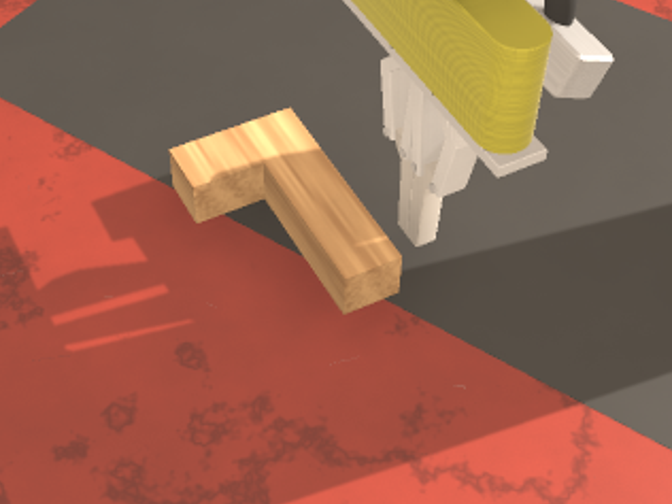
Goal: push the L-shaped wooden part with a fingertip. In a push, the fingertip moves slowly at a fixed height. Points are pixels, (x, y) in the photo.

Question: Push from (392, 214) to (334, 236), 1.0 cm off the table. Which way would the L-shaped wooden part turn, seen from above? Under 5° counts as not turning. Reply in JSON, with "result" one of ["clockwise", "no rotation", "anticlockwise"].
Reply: {"result": "clockwise"}
